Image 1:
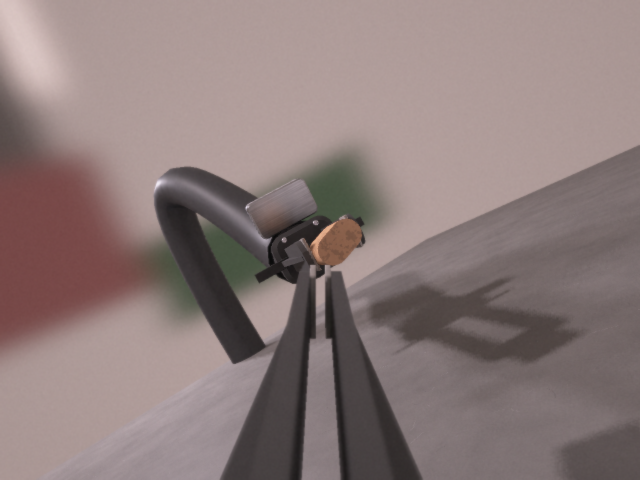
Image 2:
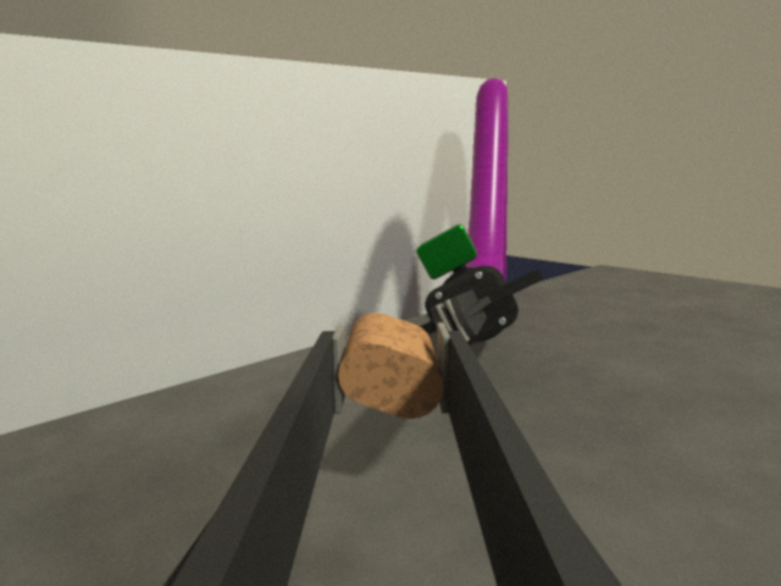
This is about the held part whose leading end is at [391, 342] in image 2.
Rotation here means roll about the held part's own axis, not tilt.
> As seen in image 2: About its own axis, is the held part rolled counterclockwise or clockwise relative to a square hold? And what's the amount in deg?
clockwise, 20°
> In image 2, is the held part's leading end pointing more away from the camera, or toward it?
away
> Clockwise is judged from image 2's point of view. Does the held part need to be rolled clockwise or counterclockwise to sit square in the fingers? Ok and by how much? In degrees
counterclockwise, 20°
